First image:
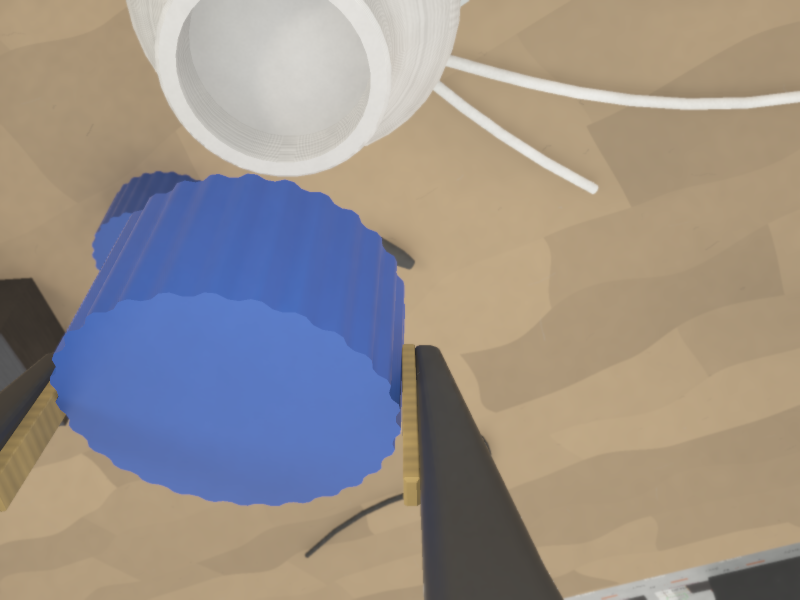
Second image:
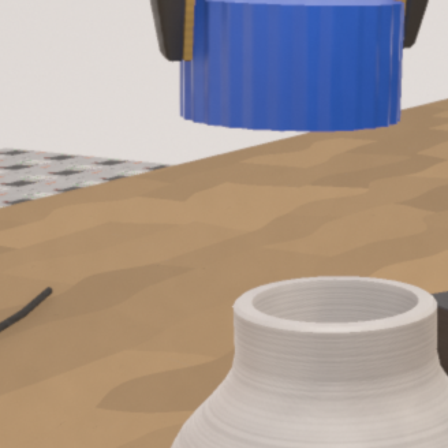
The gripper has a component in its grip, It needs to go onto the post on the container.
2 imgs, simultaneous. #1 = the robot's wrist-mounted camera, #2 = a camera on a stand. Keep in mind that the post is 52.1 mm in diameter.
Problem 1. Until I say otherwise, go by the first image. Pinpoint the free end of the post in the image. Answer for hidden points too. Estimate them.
x=274, y=78
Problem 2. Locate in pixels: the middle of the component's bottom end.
x=262, y=296
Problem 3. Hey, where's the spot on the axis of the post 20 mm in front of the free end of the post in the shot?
x=261, y=123
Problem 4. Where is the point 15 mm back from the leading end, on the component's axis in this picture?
x=247, y=352
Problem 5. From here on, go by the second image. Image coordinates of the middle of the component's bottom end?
x=290, y=117
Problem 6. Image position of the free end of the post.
x=335, y=300
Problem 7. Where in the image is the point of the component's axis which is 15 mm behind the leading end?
x=291, y=58
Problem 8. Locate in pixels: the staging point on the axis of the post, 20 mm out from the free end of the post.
x=334, y=223
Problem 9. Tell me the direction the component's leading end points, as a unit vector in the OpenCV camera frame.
[-0.03, 0.96, 0.29]
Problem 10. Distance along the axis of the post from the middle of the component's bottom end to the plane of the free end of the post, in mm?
43.4 mm
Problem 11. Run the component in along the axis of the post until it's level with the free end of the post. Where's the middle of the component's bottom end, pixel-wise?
x=294, y=278
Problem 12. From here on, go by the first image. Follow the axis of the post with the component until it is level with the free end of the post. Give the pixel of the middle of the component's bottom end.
x=287, y=176
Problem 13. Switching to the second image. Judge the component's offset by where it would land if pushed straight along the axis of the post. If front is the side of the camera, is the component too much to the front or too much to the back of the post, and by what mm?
Too much to the back, 23.0 mm.
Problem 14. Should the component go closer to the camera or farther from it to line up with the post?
Closer
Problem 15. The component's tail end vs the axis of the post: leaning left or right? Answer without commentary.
right
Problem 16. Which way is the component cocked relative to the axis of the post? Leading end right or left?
left
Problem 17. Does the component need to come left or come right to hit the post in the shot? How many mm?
Right, 10.7 mm
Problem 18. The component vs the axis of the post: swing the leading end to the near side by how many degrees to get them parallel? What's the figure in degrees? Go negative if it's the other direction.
-1
